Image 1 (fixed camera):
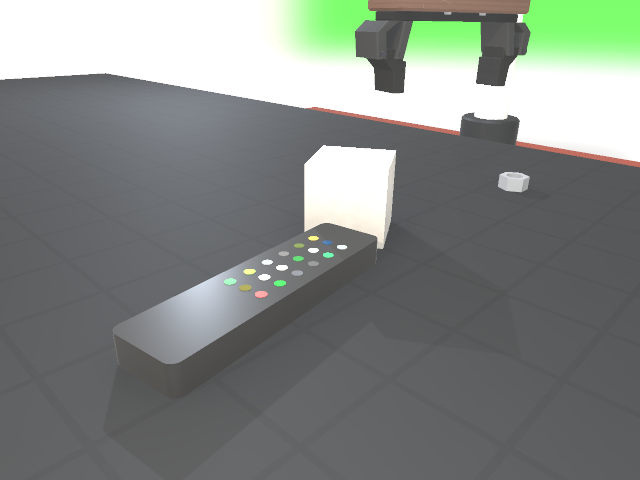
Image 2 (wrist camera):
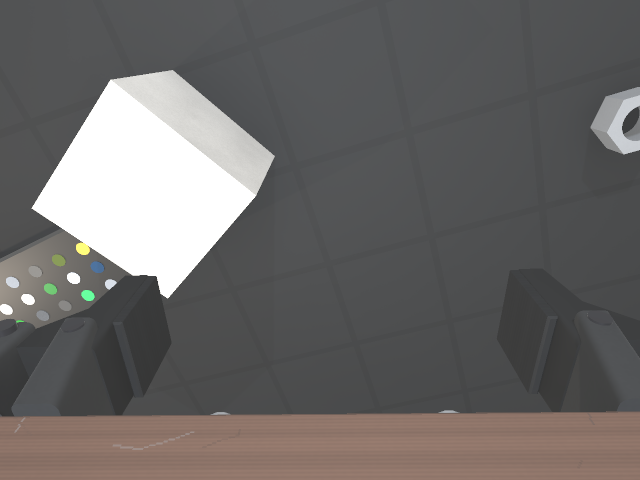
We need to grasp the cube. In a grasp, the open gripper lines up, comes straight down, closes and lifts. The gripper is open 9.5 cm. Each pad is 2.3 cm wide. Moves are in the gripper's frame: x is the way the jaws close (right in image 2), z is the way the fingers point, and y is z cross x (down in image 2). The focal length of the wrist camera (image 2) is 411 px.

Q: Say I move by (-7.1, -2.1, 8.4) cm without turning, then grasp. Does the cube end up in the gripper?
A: Yes
